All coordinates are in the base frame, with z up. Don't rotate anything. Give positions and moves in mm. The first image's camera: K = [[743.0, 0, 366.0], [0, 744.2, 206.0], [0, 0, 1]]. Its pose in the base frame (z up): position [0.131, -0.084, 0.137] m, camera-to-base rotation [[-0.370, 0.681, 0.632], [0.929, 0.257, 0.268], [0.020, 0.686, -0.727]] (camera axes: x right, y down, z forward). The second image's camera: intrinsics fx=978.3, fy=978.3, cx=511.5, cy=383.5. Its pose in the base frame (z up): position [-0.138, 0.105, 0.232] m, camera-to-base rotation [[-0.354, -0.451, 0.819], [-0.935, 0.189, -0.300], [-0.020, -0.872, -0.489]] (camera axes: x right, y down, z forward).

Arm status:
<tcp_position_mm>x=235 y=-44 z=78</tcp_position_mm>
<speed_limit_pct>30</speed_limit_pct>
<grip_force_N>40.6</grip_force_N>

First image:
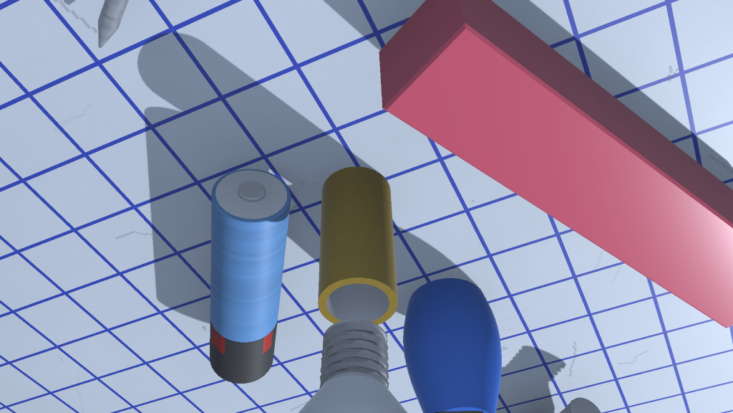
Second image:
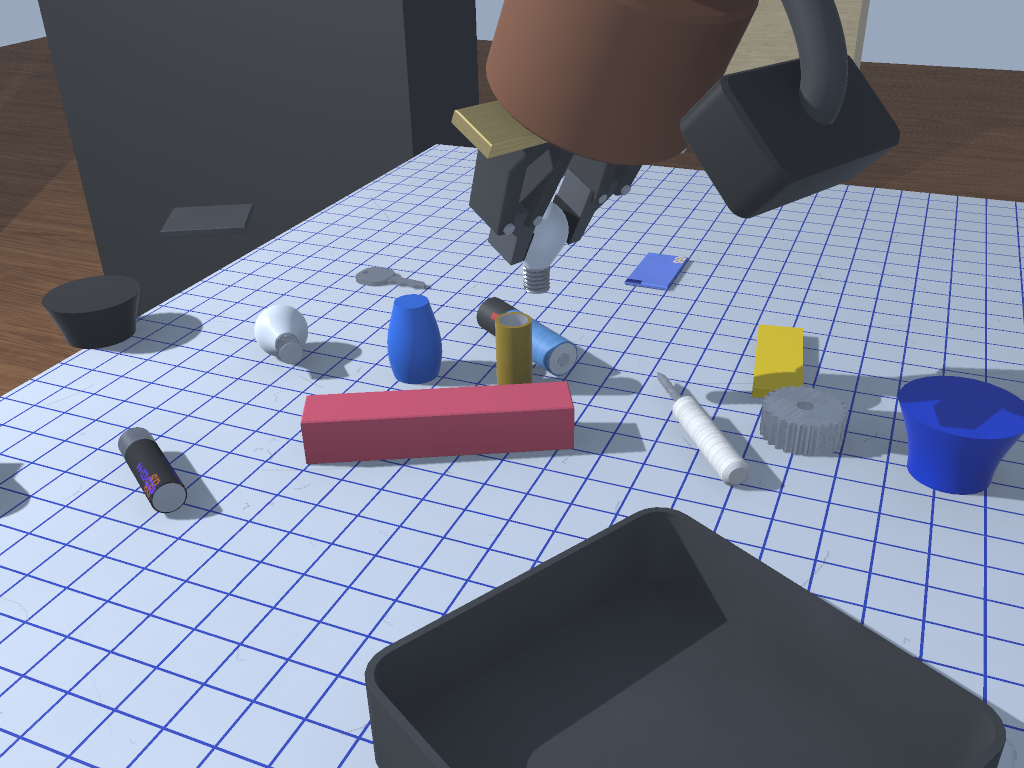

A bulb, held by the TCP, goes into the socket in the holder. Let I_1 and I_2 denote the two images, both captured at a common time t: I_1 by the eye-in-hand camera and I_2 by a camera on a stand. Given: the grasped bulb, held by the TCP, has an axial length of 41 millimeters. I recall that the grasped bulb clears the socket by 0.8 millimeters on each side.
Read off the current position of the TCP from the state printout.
x=235 y=-44 z=78
